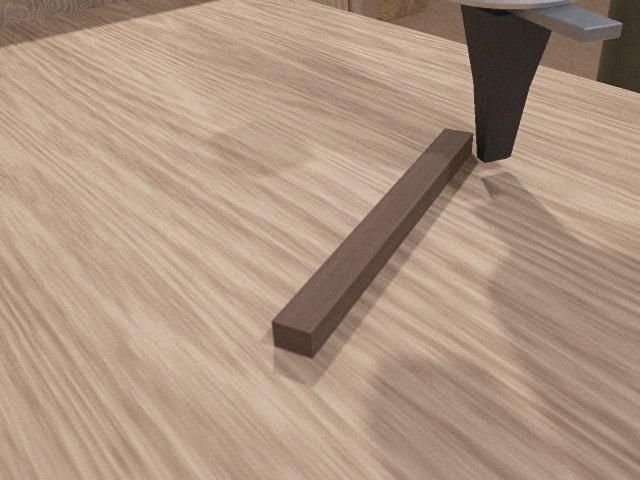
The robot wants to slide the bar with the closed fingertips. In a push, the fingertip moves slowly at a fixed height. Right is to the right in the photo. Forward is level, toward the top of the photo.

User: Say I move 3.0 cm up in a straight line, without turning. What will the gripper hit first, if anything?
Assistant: Nothing
